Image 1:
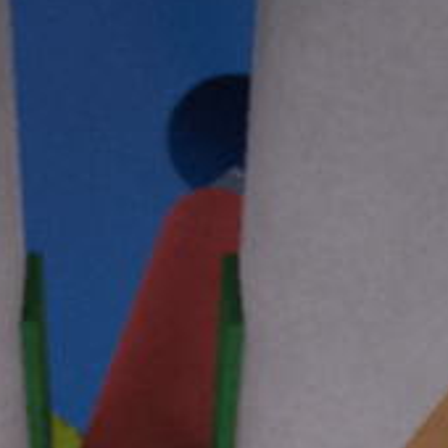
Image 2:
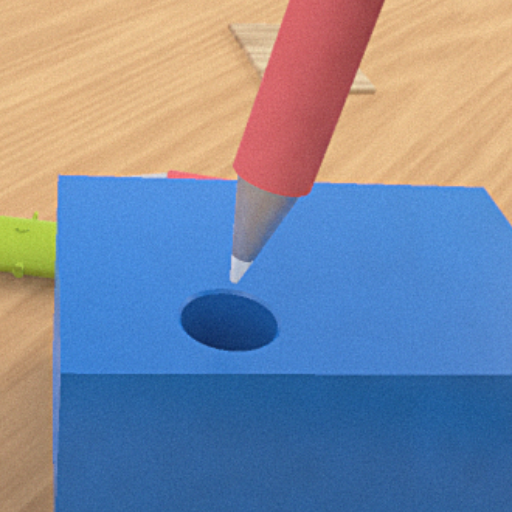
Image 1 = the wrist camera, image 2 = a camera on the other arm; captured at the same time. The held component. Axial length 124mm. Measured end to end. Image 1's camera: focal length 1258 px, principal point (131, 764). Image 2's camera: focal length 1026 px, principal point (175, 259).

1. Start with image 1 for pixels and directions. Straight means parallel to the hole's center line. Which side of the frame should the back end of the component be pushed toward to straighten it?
Right

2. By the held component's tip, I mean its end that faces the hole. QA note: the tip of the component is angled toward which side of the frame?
Right

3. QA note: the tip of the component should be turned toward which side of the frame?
Left

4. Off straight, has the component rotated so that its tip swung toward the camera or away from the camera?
Away from the camera

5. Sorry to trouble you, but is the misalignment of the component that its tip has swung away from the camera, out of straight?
Yes
